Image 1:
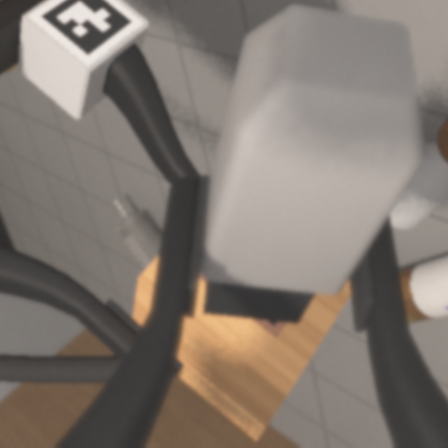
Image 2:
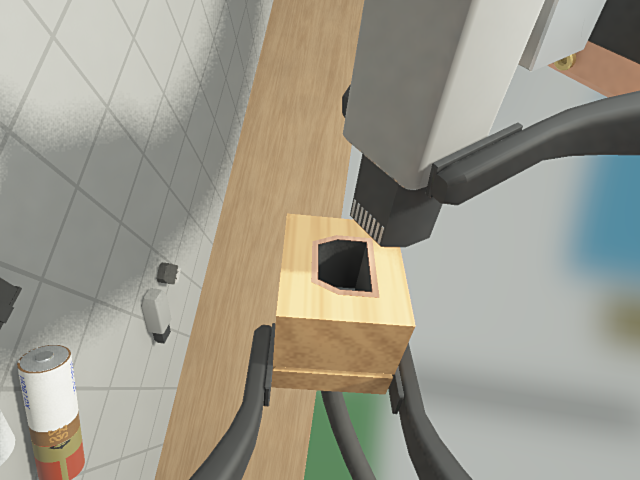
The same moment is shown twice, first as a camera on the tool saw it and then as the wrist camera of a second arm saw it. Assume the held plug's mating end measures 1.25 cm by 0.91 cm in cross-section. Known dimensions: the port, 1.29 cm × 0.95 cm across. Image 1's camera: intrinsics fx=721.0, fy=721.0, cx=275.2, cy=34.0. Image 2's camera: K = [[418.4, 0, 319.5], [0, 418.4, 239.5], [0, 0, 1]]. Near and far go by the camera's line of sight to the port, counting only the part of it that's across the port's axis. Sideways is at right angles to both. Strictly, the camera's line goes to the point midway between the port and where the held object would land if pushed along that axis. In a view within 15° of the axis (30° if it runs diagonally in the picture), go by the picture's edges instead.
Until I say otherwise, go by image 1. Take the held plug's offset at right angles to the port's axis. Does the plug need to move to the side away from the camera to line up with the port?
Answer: Yes

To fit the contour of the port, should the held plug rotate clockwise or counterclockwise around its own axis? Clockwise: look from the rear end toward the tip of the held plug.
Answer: Clockwise

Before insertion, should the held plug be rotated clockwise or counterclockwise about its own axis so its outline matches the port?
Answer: Clockwise
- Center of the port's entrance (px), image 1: (256, 273)
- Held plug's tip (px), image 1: (252, 285)
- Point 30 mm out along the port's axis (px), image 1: (302, 163)
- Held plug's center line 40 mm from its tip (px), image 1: (327, 104)
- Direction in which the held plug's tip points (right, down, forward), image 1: [-0.20, 0.67, 0.71]
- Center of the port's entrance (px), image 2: (343, 263)
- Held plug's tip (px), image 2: (385, 224)
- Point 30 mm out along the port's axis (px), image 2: (377, 107)
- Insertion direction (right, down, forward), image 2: [-0.11, 0.74, 0.67]
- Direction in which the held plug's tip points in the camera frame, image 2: [-0.11, 0.74, 0.67]
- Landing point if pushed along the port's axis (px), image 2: (375, 260)
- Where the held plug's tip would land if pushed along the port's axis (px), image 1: (241, 311)

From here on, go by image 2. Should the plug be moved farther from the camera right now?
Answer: No

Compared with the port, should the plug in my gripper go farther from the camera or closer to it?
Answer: It should go closer to the camera.
